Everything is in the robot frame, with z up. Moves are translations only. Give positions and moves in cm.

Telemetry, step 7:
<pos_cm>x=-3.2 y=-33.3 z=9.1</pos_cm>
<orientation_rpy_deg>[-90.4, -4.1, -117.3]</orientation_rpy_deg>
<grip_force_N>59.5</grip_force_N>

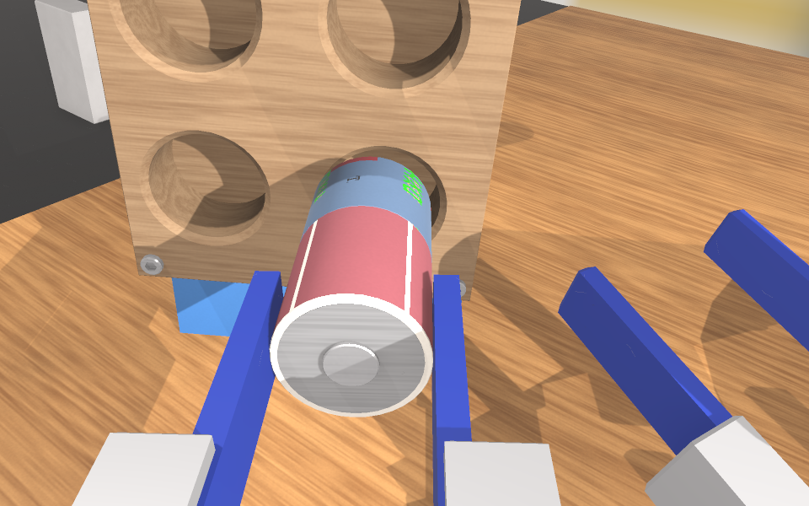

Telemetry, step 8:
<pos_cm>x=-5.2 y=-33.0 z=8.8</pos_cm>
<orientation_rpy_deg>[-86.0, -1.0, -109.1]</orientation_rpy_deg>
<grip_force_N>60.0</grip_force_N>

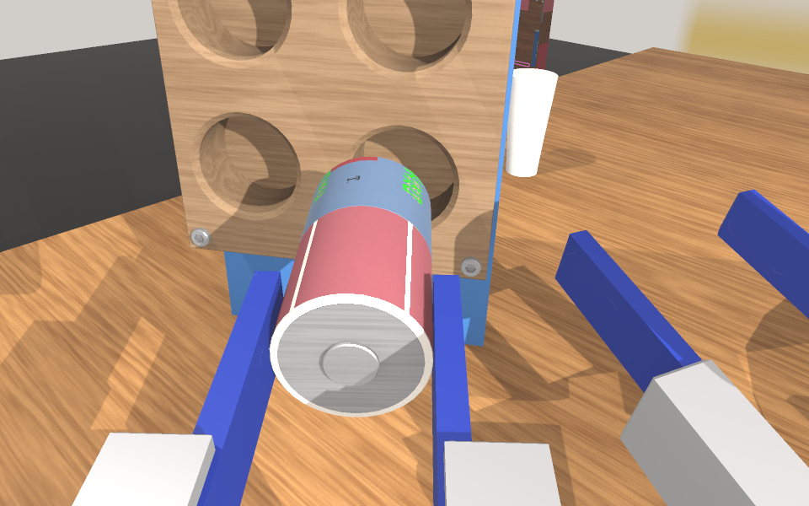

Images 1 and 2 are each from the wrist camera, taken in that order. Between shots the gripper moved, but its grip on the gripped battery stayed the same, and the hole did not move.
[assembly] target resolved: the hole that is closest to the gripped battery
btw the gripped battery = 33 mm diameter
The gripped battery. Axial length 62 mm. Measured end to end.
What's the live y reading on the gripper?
-33.0 cm
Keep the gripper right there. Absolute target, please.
x=-5.2 y=-33.0 z=8.8
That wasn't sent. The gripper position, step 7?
x=-3.2 y=-33.3 z=9.1
